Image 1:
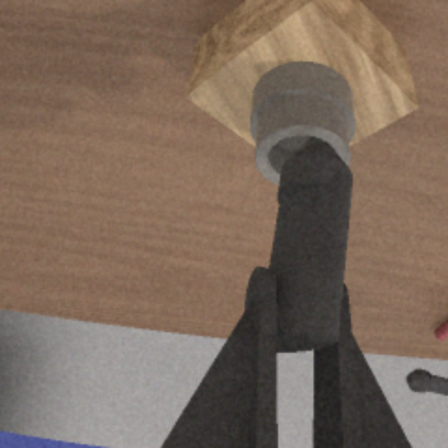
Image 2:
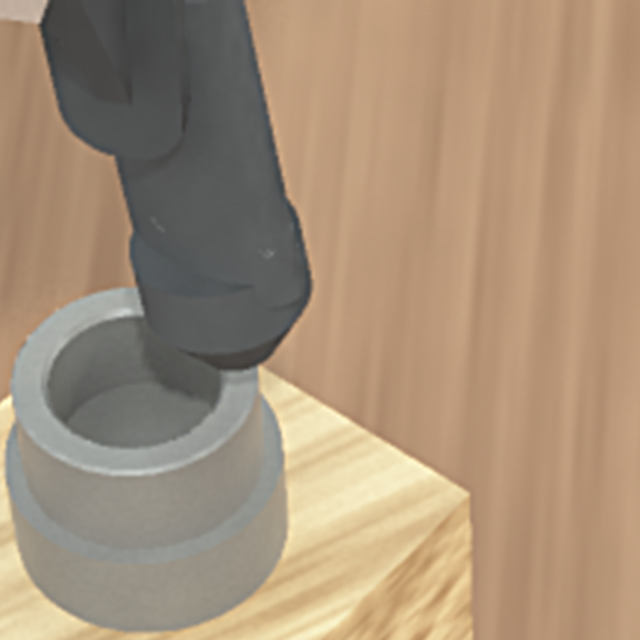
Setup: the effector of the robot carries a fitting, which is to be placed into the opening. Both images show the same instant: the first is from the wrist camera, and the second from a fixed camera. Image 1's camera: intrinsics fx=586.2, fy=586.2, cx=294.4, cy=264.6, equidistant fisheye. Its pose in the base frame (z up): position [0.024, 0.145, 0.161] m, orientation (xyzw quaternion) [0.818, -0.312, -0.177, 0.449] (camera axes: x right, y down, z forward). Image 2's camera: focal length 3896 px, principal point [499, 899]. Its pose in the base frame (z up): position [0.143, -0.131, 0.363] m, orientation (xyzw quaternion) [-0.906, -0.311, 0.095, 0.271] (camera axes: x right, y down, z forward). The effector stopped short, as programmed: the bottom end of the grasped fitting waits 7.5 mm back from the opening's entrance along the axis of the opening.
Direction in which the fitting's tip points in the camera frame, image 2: [0.12, 0.62, 0.77]
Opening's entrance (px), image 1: [302, 160]
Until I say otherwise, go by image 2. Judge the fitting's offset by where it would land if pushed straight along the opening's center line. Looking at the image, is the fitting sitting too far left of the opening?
No
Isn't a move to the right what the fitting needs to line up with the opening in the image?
No
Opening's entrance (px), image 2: [134, 377]
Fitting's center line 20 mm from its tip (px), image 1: [311, 222]
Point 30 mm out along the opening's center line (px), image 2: [109, 174]
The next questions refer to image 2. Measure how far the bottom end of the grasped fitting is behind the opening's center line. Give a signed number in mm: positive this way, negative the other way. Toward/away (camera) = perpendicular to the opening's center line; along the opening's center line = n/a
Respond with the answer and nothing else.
-3.6
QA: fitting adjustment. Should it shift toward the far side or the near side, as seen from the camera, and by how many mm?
Far side, 3.6 mm
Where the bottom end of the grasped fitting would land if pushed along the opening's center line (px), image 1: [319, 131]
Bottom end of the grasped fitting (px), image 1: [319, 153]
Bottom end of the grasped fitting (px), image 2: [239, 344]
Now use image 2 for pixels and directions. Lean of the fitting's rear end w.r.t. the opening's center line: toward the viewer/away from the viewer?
Away
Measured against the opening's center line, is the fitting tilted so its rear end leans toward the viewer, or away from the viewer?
Away
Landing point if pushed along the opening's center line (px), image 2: [243, 392]
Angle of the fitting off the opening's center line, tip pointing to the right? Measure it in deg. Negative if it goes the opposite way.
6.1
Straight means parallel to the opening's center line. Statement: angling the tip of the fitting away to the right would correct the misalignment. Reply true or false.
false
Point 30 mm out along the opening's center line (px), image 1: [302, 253]
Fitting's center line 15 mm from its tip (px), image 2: [213, 234]
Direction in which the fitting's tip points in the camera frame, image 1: [0.12, -0.89, 0.44]
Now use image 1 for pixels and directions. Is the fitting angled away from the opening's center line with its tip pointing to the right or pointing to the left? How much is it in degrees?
Right, 6.6°
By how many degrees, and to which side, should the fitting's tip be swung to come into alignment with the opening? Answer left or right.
6.6 degrees, left
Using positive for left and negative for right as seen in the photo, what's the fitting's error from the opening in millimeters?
-4.5 mm
